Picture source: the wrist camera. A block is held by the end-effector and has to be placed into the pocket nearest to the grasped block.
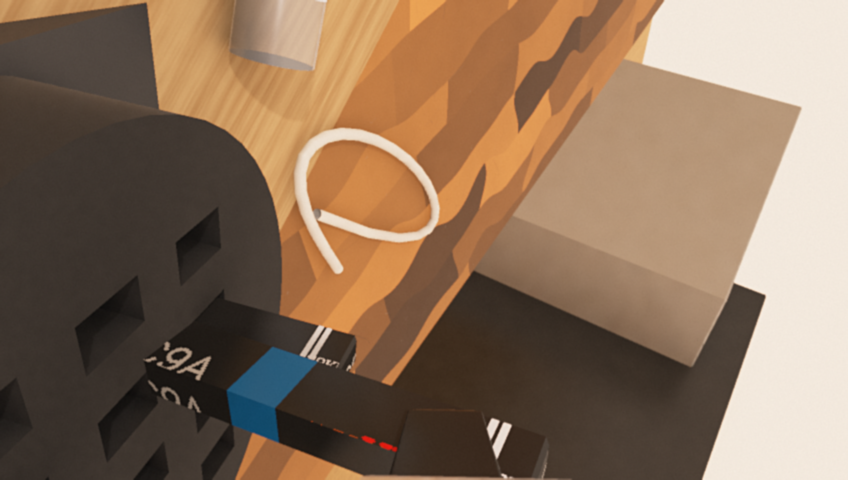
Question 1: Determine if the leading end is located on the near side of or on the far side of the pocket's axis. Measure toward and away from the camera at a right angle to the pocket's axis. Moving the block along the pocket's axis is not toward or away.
far side
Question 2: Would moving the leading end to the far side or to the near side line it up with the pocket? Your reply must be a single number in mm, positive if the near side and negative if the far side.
8
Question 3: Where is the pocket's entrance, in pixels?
[112, 324]
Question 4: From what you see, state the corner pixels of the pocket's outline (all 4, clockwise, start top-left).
[74, 327], [137, 274], [144, 321], [86, 377]
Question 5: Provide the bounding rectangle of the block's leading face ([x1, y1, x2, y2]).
[144, 325, 193, 385]
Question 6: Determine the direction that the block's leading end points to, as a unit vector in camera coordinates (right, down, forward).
[-0.92, -0.22, 0.33]
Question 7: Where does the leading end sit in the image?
[170, 355]
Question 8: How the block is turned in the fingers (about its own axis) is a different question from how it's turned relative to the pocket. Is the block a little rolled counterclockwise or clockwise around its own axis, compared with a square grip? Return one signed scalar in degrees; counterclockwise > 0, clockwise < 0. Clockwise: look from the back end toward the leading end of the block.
-3
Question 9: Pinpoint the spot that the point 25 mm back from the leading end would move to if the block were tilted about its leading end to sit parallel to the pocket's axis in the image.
[276, 386]
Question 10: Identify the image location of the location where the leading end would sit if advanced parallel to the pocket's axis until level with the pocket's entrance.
[127, 342]
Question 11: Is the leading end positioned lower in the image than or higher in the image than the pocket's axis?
lower
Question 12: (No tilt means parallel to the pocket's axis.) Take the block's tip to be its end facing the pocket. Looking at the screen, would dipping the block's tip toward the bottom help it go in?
Yes
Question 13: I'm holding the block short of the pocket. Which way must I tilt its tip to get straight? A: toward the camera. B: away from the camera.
A
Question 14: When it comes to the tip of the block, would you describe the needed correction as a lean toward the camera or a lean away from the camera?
Toward
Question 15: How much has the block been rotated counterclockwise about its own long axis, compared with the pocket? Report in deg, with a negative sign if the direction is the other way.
-2
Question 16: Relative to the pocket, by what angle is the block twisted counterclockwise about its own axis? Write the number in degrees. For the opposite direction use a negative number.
-2
